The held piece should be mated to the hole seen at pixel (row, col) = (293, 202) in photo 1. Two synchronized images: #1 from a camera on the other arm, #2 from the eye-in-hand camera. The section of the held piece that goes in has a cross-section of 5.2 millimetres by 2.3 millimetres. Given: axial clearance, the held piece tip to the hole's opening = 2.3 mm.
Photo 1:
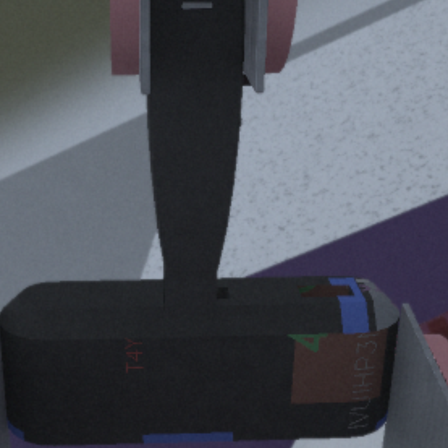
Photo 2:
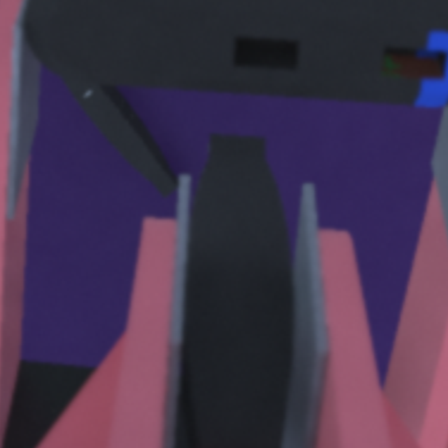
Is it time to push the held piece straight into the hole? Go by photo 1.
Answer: Not yet. Move the held piece 1.3 mm right and 8.7 mm farther from the camera. Then push it straight in.
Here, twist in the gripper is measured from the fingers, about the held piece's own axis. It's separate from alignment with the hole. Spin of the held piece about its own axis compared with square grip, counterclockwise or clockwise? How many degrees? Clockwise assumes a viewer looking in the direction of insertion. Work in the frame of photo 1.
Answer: 0.0 deg
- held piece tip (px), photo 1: [189, 310]
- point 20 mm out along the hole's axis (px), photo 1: [206, 116]
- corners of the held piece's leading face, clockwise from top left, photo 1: [163, 305], [214, 304], [216, 314], [164, 315]
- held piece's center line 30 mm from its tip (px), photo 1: [194, 6]
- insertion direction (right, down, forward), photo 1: [0.00, 0.90, 0.44]
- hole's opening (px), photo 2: [266, 53]
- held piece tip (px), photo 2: [236, 145]
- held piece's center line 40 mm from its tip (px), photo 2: [236, 416]
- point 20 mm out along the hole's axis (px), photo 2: [270, 155]
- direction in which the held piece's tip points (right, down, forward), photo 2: [0.02, -0.50, 0.86]
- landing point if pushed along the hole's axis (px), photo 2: [236, 134]
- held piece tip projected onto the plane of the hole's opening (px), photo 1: [189, 330]
